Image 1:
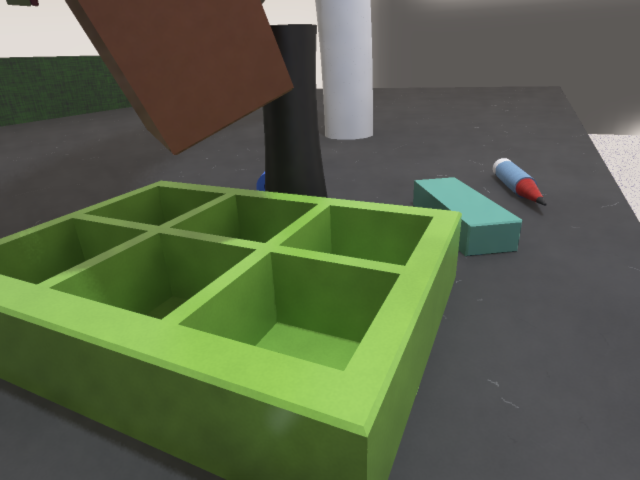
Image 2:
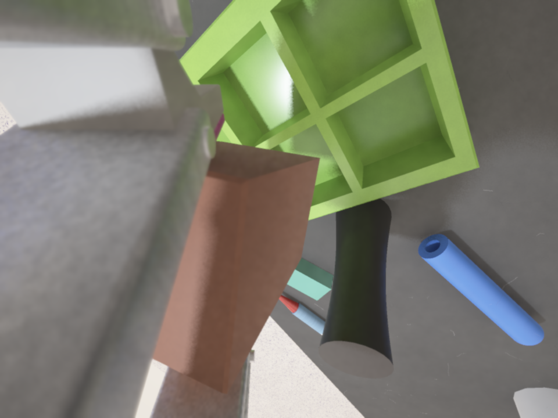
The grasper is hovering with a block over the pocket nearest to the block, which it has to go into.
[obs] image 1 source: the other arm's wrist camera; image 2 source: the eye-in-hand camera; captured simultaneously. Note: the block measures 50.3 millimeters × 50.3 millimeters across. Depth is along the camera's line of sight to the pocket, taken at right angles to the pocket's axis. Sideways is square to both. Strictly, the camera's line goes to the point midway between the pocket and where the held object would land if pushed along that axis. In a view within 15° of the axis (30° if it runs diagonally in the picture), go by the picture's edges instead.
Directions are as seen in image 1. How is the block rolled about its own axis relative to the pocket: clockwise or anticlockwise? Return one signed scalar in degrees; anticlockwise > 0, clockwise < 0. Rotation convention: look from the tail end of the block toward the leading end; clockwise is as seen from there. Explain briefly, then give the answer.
Across its leading end, its midline runs from (161, 141) to (265, 84)
Matched to the pocket, that would run from (180, 142) to (244, 86)
So it's rolled about 35° clockwise
=> -35
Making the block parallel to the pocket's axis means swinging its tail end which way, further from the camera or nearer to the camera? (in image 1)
Further
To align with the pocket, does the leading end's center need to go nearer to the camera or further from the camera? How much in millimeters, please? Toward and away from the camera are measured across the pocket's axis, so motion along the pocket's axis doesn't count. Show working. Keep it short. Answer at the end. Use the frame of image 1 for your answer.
Image 1: leading end at (215, 111), pocket at (247, 215)
Image 2: leading end at (262, 199), pocket at (301, 175)
Let g be the gap along the axis, d the offset away from image 1's camera, and s the offset to the right in image 1
s ≈ -8.2 mm
In image 1 it looks 42.6 mm out along the axis: 0.94 g + 0.34 d + 0.01 s = 42.6
In image 2 it looks -12.5 mm across the axis (right is positive): 1.0 d + 0.01 s = -12.5
Solving: g = 49.9 mm, d = -12.4 mm
=> Further, 12.4 mm
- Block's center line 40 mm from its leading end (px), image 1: (160, 5)
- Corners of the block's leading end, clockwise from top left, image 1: (150, 130), (244, 79), (291, 90), (176, 155)
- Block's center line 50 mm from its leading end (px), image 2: (200, 232)
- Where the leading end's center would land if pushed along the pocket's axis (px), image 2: (288, 157)
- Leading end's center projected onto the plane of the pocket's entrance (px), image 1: (231, 226)
